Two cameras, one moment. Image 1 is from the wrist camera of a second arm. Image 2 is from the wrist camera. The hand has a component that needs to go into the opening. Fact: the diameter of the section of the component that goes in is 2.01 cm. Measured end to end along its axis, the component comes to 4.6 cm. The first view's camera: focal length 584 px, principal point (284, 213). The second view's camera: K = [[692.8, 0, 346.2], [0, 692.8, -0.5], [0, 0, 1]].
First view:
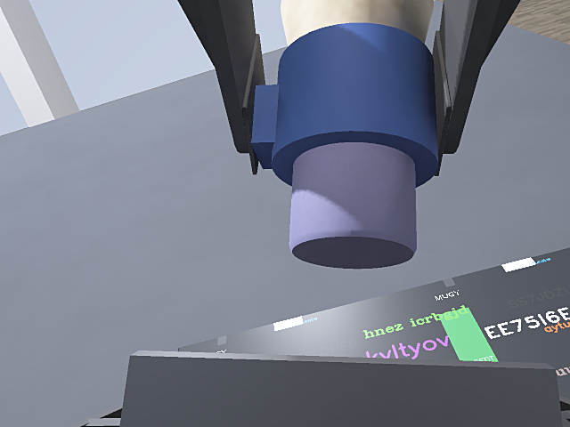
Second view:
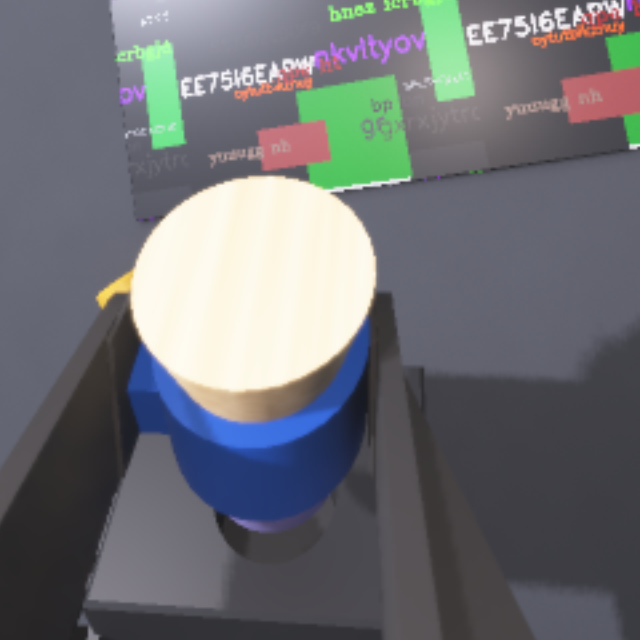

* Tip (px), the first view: (352, 254)
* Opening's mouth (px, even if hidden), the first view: (342, 372)
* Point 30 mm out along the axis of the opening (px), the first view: (345, 191)
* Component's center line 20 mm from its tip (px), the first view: (353, 140)
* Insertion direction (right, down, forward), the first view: [-0.05, 0.93, -0.37]
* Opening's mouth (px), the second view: (275, 489)
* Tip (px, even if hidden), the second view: (275, 456)
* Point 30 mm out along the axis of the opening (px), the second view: (265, 389)
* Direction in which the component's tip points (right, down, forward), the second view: [-0.01, 0.84, 0.55]
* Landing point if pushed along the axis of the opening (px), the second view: (281, 512)
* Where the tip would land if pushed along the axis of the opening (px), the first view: (351, 369)
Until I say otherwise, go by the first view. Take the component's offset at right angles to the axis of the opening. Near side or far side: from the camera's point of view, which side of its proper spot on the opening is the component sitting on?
Near side
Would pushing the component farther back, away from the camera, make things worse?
No
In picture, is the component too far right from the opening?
Yes
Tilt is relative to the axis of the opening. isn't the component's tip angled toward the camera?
no
